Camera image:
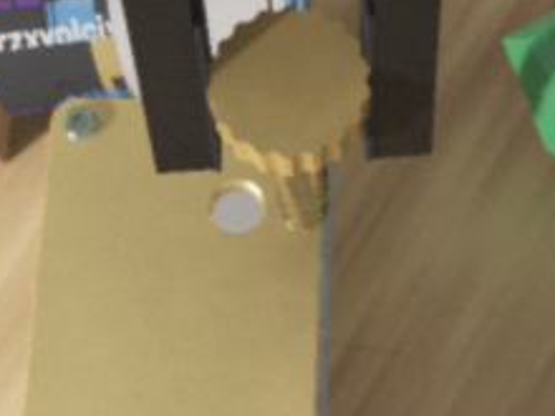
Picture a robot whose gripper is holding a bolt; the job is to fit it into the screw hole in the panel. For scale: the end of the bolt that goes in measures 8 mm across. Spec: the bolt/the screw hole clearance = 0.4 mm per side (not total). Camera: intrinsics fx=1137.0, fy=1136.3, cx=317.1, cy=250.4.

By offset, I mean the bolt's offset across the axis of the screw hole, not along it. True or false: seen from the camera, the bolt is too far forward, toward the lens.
True
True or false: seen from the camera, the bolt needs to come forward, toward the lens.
False
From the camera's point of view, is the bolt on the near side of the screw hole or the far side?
The near side.
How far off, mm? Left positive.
-11.1 mm
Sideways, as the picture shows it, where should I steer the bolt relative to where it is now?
Further left
